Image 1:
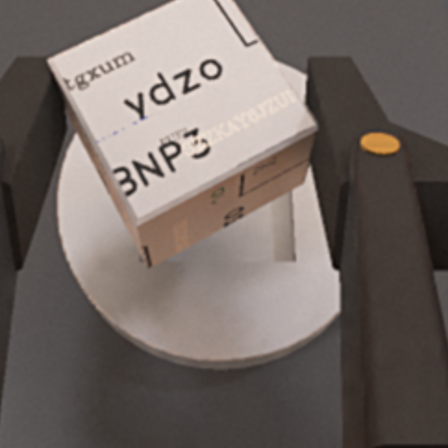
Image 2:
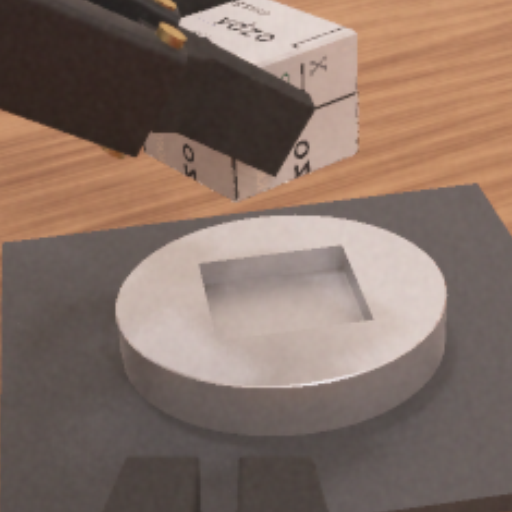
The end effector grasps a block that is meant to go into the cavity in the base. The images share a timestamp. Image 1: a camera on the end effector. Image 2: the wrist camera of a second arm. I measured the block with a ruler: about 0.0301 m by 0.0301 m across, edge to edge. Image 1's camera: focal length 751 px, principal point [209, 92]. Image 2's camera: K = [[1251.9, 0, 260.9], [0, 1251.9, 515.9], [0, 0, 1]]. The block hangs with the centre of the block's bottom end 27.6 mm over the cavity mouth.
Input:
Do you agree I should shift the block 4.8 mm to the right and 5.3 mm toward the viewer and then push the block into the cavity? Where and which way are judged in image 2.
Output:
No. Roll the block 29 degrees clockwise, as seen from its top. Then make that move, and slide it straight in.

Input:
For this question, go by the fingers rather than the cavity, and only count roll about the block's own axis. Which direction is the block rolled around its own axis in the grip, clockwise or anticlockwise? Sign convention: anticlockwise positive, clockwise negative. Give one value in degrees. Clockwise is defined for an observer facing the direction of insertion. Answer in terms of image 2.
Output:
29
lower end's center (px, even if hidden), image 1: [185, 154]
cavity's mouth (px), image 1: [217, 187]
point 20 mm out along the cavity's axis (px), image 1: [218, 150]
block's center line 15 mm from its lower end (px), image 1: [182, 117]
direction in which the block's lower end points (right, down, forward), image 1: [0.00, 0.46, 0.89]
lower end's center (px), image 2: [250, 155]
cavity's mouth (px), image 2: [282, 290]
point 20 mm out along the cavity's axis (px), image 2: [277, 201]
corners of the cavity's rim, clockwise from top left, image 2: [198, 263], [342, 244], [374, 319], [216, 340]
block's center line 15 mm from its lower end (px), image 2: [245, 80]
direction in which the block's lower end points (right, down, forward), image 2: [0.06, 0.76, 0.65]
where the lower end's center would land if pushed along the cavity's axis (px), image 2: [258, 279]
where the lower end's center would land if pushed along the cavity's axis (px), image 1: [189, 206]

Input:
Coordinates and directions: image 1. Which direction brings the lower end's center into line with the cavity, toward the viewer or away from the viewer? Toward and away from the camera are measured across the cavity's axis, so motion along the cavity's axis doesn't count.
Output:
away

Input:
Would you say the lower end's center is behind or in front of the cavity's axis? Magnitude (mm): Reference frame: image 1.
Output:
4.0 mm in front
